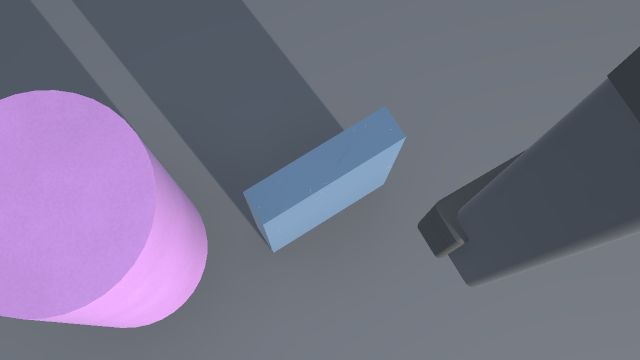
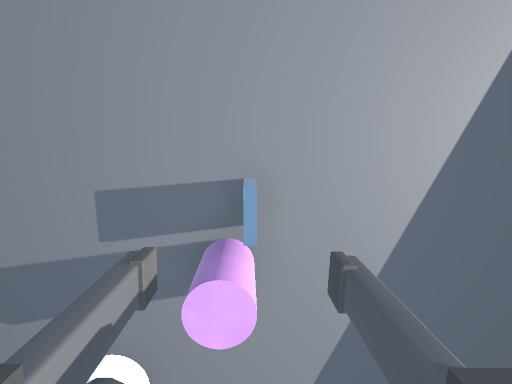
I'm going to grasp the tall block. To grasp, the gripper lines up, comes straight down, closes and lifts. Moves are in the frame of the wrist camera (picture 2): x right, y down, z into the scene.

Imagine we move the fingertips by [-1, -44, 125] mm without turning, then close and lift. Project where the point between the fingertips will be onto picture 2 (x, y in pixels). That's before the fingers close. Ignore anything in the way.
[248, 185]

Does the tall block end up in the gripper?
Yes.
